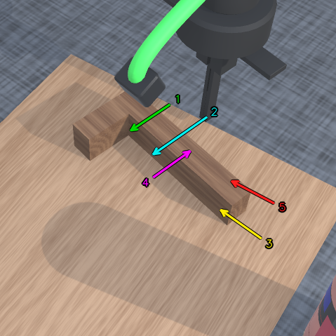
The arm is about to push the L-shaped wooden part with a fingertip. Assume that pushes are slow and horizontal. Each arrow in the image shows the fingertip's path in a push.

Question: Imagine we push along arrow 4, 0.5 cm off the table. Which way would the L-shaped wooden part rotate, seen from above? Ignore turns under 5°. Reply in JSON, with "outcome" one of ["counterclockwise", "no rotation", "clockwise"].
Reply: {"outcome": "counterclockwise"}

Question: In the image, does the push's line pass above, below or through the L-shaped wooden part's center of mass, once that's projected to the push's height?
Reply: Below it

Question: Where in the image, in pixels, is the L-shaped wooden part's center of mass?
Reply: (159, 147)

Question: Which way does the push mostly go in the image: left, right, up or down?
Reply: right

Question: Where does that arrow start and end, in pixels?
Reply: From (153, 176) to (189, 151)
